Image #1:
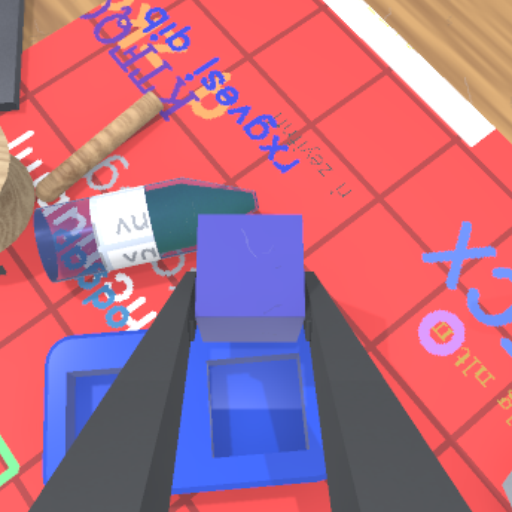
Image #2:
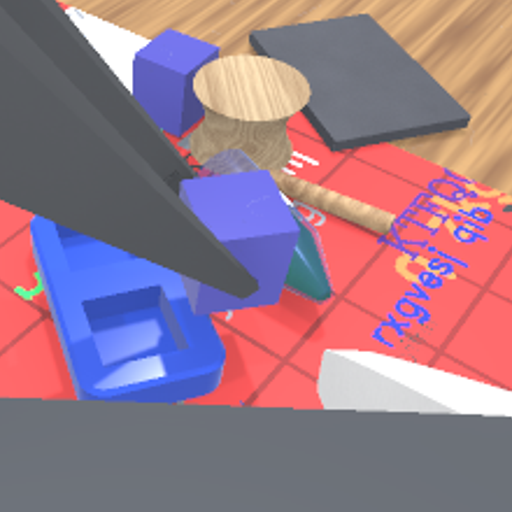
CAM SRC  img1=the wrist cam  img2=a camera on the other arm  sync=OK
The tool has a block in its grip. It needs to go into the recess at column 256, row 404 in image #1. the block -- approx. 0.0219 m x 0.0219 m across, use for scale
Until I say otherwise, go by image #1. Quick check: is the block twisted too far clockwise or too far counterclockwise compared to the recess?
clockwise
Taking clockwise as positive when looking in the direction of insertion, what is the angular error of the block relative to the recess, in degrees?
5°
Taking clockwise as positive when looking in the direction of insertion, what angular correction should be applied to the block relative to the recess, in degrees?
-5°
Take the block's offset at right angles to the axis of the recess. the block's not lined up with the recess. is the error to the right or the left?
to the left
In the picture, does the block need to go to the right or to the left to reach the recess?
It needs to go to the right.
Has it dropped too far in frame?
No
